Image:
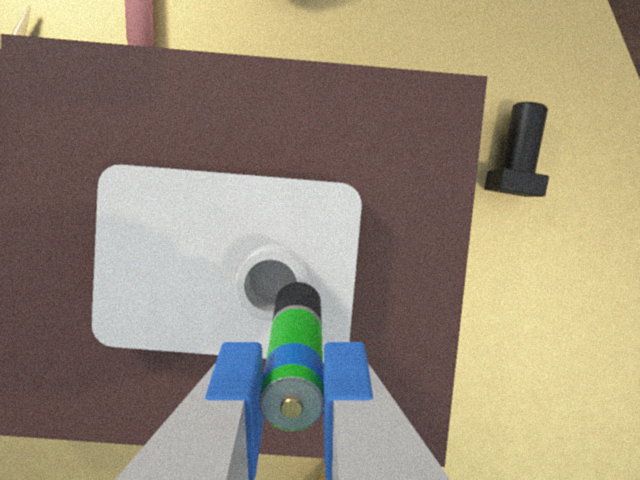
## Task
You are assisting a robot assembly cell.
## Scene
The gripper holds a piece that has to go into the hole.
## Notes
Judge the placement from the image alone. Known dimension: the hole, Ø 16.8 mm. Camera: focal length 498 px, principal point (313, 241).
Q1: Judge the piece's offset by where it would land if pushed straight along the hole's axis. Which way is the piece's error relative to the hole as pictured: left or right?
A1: Right

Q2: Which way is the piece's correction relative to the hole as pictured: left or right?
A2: Left

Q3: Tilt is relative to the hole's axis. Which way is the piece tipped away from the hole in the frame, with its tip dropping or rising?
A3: rising

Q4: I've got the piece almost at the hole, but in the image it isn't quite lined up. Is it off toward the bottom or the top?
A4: bottom
